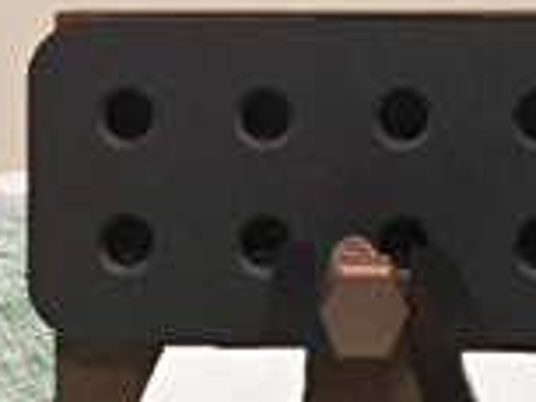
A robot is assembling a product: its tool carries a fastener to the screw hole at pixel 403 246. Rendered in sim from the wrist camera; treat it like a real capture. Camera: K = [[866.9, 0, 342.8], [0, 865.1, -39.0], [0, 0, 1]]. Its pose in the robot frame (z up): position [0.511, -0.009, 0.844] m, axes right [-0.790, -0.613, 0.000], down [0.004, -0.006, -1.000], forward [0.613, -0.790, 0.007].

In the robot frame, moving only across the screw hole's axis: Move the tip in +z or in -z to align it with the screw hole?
+z
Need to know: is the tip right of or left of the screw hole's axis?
left
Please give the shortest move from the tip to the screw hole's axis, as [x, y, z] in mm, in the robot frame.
[-8.6, -6.4, 2.1]
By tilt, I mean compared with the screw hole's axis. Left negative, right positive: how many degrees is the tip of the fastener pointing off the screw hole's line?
-4°
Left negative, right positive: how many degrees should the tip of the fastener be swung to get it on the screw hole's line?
4°
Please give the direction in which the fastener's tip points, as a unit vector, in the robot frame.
[0.65, -0.76, -0.04]
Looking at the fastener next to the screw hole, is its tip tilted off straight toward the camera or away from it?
Its tip is tilted off away from the camera.
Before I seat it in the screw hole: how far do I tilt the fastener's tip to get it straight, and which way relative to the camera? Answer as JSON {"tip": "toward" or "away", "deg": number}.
{"tip": "toward", "deg": 2}
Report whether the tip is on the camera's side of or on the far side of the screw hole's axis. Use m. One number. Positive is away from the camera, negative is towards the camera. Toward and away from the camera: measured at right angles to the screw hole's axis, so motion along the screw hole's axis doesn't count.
+0.0014
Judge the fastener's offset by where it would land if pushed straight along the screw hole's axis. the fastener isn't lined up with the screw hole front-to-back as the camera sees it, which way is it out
back, away from the camera
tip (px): (353,259)
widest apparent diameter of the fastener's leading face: 47 px
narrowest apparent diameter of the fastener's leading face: 45 px
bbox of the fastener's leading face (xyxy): [330, 236, 375, 282]
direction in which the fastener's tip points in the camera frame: [-0.05, 0.05, 1.00]
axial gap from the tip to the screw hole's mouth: 0.0019 m
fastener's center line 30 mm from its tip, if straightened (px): (351,317)
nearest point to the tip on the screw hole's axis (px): (404,249)
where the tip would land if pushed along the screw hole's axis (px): (353,256)
